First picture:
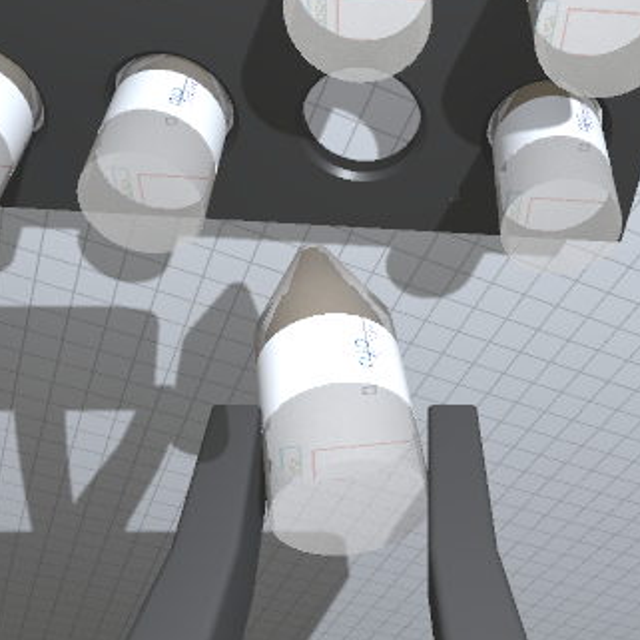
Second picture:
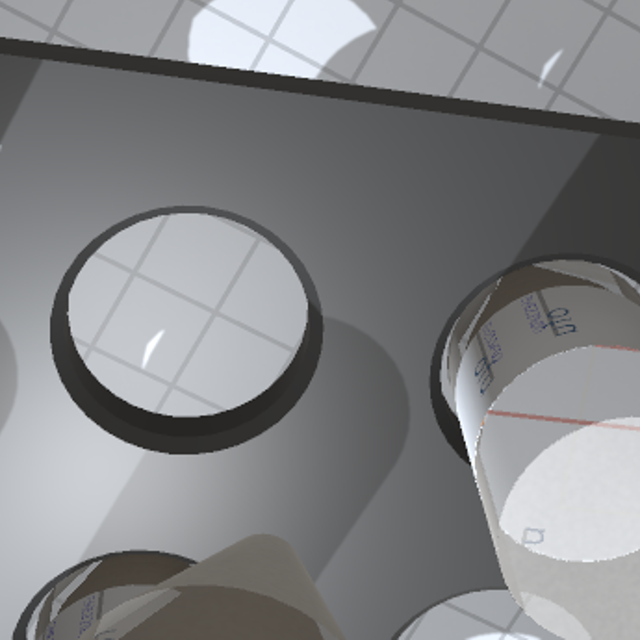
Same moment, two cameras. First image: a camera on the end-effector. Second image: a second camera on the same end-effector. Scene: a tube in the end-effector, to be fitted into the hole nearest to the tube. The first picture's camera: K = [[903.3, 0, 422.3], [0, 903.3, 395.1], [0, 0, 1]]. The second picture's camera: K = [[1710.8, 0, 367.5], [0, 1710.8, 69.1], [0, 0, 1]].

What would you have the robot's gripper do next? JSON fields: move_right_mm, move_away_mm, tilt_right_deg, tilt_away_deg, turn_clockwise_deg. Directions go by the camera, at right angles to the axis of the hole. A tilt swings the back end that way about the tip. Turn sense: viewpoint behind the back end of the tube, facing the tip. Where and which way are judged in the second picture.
{"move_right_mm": -7.9, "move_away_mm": -0.7, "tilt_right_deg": 10, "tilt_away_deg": 0, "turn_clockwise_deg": 0}
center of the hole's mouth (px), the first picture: [361, 126]
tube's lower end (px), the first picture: [312, 255]
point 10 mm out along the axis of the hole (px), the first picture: [359, 150]
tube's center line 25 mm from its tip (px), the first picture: [325, 340]
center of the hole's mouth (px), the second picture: [187, 332]
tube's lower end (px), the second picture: [264, 565]
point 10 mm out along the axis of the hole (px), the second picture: [185, 371]
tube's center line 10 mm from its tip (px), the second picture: [246, 630]
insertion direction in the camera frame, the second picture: [-0.08, -0.28, 0.96]
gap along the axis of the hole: 0.0478 m
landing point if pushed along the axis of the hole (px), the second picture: [255, 337]
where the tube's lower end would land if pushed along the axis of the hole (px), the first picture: [328, 125]
